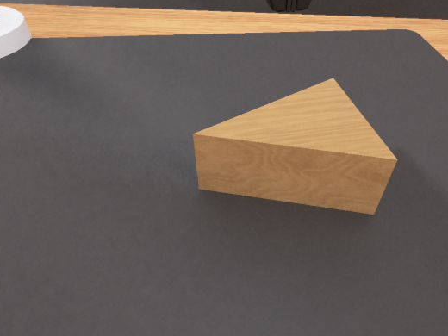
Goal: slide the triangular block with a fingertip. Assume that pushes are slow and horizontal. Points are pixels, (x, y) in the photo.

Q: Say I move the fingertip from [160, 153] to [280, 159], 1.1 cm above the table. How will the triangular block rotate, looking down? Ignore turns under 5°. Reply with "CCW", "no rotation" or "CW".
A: CCW
